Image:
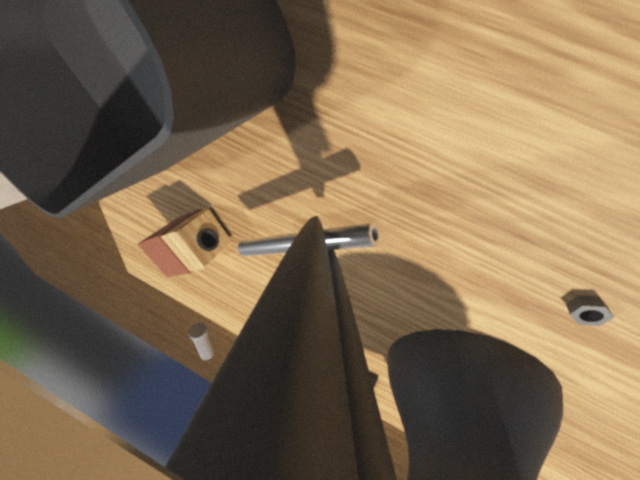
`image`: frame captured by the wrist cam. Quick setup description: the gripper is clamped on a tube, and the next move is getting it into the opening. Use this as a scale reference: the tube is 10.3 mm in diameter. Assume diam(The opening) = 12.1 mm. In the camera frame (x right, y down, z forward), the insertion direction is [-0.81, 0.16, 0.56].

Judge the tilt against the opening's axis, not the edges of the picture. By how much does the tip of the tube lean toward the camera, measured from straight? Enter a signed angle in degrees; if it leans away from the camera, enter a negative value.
-3°
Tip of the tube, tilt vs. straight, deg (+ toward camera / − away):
-3°
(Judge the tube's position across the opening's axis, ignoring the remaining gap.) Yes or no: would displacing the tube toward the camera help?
No
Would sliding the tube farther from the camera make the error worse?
No
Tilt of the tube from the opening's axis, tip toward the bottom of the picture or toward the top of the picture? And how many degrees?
4° up
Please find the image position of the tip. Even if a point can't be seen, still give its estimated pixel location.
(245, 247)
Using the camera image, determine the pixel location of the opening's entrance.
(208, 239)
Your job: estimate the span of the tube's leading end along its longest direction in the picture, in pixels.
17
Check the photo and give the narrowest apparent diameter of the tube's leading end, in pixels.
14
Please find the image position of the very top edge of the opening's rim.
(206, 231)
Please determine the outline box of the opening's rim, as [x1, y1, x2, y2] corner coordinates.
[200, 230, 216, 247]
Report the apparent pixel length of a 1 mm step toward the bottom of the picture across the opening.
1.4
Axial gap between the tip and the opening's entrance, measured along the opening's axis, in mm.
38.8 mm
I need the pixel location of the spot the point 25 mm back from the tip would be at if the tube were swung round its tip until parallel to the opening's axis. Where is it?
(274, 241)
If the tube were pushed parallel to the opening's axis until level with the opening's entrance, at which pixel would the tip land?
(208, 255)
